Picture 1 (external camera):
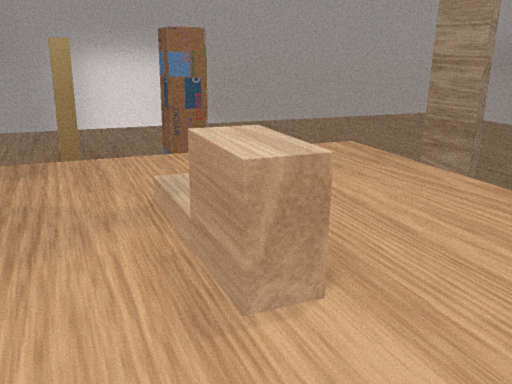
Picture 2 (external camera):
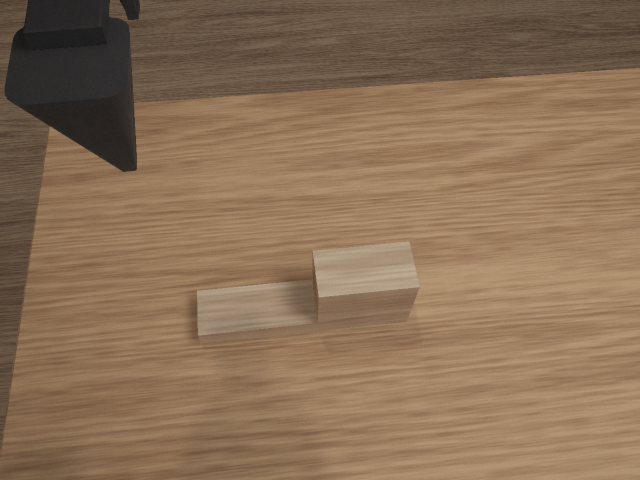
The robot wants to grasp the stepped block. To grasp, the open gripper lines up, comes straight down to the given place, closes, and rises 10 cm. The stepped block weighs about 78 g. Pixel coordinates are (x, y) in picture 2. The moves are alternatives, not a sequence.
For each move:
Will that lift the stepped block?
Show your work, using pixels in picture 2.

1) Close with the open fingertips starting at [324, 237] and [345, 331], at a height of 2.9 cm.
Way in: clear.
The fingers overlap it by 2.4 cm from their tips.
Width at the pads: 3.1 cm
Once gripped, the pads press on it head-on.
Weight: about 78 g
Center of mass: [335, 293], 0.2 cm horizontally from the middle of where it's gripped
The pads can hold that.
Answer: Yes

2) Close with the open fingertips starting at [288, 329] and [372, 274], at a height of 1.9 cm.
Way in: a finger hits the stepped block at [378, 245].
Answer: No
